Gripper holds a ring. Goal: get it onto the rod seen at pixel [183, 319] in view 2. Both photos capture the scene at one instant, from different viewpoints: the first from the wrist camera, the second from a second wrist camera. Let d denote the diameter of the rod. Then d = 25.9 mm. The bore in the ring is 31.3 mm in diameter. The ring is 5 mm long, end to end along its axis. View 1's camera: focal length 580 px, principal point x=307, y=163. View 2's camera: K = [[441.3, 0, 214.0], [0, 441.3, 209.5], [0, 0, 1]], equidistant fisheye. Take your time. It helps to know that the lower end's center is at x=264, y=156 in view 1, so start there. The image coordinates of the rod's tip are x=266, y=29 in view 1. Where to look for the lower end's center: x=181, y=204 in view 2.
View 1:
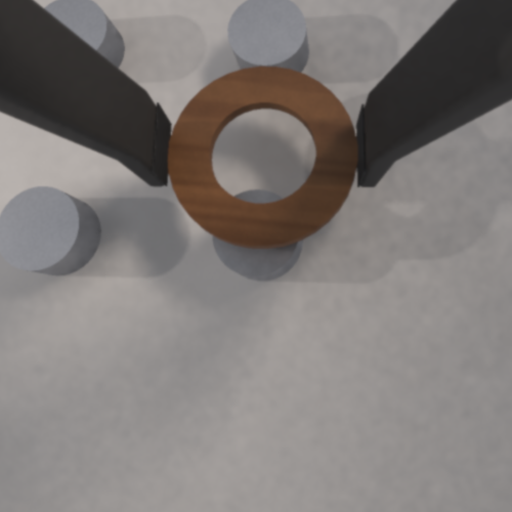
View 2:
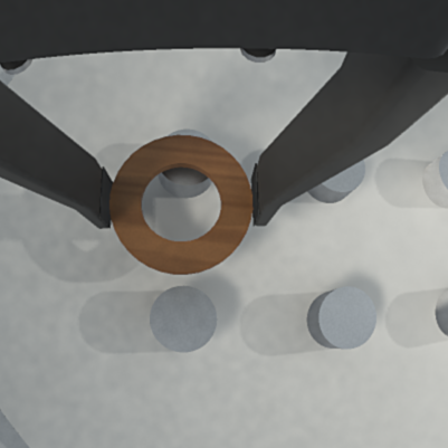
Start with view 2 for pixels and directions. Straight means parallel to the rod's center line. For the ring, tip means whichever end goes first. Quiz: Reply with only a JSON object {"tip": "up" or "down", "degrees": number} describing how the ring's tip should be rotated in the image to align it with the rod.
{"tip": "down", "degrees": 3}
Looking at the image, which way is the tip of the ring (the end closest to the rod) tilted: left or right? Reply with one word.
right
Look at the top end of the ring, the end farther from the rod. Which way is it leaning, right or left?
Left
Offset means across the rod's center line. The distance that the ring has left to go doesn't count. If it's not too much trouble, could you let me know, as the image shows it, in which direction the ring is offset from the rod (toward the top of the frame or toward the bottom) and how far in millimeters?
Toward the top of the frame, 45 mm
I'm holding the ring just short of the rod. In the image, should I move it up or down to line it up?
down
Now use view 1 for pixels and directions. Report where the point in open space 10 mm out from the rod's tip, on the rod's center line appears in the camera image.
x=262, y=13
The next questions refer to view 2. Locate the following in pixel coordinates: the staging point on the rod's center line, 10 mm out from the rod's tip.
x=183, y=317
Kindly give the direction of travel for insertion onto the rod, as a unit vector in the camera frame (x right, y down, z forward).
[-0.09, 0.28, 0.96]
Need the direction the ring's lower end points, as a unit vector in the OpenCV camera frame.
[-0.06, 0.24, 0.97]
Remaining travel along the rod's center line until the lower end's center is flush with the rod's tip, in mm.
4 mm
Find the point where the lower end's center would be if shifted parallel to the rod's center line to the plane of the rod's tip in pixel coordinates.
x=181, y=207
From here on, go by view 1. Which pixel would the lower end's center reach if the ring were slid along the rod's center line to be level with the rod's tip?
x=265, y=160
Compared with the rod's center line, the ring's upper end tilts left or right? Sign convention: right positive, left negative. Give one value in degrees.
2
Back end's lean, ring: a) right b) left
a
